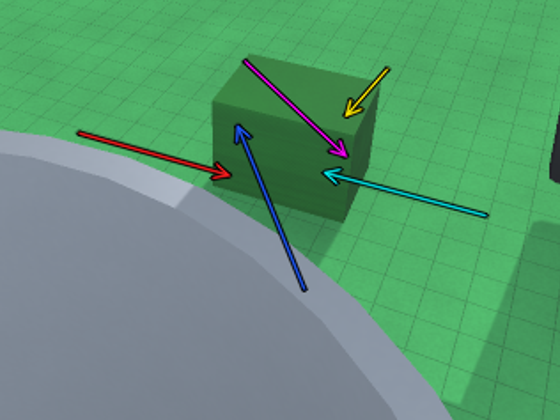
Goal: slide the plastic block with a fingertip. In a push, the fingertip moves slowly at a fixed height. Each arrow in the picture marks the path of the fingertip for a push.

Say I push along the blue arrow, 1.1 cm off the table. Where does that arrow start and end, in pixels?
From (304, 289) to (237, 126)

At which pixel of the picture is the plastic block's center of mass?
(294, 135)

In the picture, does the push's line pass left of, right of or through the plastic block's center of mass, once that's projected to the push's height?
Left of it

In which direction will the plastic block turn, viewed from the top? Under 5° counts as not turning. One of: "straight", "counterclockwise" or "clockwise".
clockwise
